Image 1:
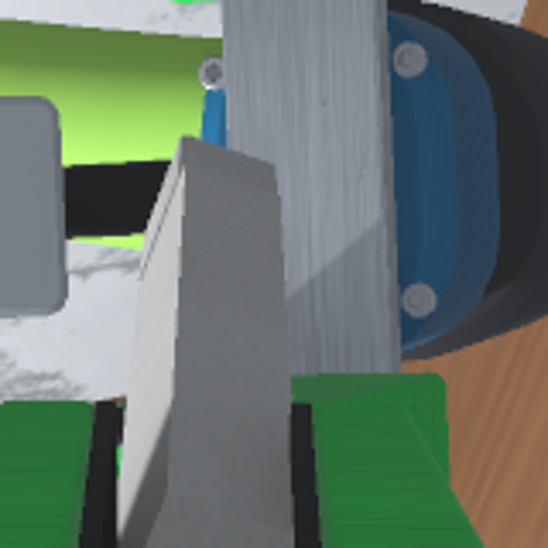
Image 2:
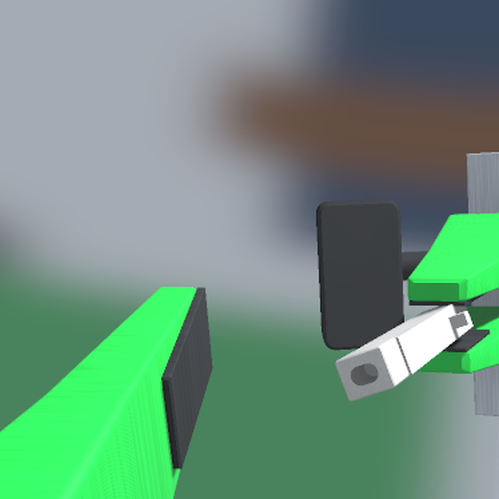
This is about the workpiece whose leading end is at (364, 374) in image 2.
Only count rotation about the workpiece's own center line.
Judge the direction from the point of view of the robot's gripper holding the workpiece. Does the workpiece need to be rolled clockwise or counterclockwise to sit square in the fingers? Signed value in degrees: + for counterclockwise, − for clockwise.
19
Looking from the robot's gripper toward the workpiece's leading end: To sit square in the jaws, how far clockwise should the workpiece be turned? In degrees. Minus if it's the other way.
-19
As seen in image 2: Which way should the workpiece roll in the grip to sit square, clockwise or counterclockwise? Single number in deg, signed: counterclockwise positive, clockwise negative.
-19
